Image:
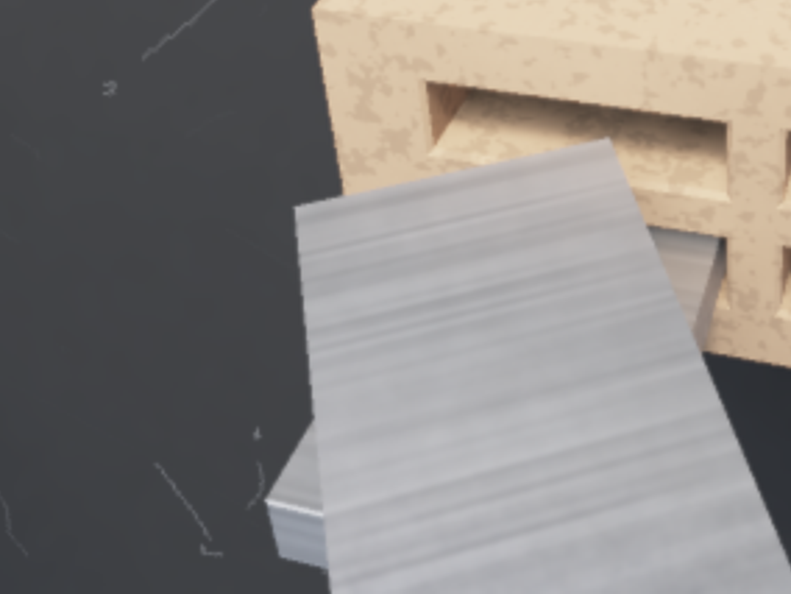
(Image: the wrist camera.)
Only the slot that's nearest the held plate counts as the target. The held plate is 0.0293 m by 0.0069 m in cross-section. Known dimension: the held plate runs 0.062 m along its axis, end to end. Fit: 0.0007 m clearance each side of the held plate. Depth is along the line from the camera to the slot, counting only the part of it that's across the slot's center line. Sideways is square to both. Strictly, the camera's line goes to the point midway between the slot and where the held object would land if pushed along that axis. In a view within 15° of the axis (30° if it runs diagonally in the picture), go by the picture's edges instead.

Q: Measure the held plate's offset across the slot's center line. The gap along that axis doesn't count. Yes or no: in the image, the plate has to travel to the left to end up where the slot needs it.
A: No
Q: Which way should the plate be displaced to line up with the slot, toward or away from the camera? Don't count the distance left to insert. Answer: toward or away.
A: toward
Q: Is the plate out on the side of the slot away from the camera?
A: Yes
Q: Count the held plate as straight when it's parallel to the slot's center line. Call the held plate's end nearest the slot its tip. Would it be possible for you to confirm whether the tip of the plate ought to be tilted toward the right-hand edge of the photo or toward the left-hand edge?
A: It ought to be tilted toward the right-hand edge.
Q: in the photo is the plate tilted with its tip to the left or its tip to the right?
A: left
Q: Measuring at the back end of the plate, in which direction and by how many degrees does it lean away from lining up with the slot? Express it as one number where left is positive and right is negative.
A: -30°
